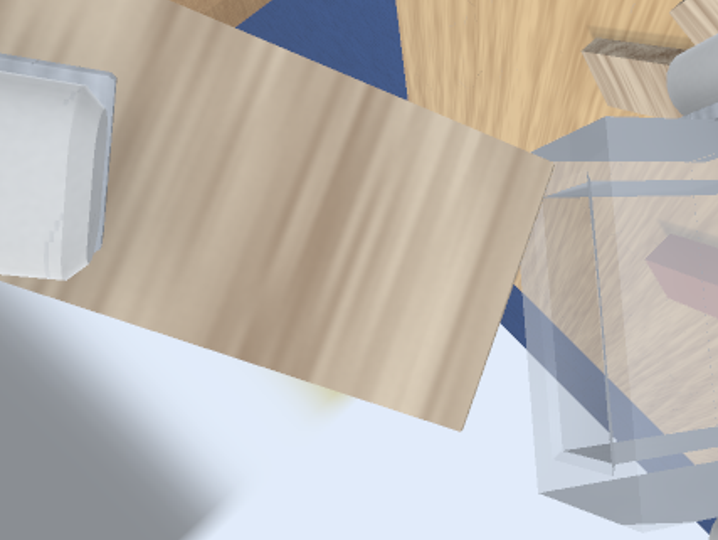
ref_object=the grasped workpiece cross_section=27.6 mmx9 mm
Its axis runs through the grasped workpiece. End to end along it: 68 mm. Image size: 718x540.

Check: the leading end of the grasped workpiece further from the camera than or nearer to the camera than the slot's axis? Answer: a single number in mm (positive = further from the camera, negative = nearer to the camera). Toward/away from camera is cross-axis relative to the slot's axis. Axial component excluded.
-6.1
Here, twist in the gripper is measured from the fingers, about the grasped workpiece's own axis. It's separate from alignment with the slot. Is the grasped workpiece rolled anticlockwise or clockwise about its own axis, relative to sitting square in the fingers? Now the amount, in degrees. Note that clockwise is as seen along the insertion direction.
anticlockwise, 24 degrees
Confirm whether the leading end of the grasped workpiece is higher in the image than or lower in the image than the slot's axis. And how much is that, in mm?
higher, 3.6 mm
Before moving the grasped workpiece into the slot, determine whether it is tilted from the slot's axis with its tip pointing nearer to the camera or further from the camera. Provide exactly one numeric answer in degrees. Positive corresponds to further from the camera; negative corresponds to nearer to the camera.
-7
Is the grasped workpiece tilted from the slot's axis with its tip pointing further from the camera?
no
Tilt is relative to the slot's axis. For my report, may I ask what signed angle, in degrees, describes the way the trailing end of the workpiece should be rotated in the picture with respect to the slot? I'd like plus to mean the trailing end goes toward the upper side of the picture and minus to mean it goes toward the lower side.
-24°
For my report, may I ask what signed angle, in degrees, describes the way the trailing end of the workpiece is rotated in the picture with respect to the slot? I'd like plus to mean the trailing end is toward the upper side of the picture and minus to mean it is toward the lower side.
+24°
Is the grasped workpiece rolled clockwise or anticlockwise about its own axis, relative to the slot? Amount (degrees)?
clockwise, 5 degrees
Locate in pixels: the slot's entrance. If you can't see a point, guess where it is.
(568, 322)
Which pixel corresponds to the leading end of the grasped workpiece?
(498, 294)
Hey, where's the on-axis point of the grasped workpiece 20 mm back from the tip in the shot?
(310, 223)
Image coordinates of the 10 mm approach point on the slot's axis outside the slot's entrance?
(487, 329)
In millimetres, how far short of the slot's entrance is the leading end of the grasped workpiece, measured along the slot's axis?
11.1 mm
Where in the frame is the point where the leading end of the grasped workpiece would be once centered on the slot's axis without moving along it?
(478, 329)
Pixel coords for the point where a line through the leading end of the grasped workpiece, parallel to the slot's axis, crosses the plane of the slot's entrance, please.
(592, 287)
